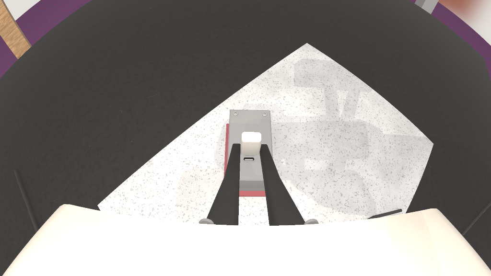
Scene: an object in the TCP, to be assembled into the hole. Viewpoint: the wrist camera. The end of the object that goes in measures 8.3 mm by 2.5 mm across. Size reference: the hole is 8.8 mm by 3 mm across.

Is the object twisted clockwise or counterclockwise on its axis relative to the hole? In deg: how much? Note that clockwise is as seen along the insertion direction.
clockwise, 1°
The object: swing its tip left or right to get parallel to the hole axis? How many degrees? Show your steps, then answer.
Tip at [249, 154]
20 mm back along its center line: [250, 142]
If it were straight, that would be at [250, 142]
The difference has a component of 0.1 px right
At about 1.49 px/mm, that's 0.1 / 1.49 = 0.1 mm
Its back end leans asin(0.1 / 20) = 0° that way
Final answer: 0°
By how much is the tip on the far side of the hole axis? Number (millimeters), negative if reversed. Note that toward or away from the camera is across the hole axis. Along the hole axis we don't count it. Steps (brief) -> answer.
Tip at [249, 154], hole at [248, 159]
Gap along the axis ≈ 15.1 mm
Pushed straight in, it lands at [248, 162]
Its miss has a component of 3.0 px towards the camera
Scale that way ≈ 1.13 px/mm
Offset = 3.0 / 1.13 = 2.7 mm
Final answer: -2.7
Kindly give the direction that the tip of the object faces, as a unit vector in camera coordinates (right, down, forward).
[-0.03, 0.46, 0.89]
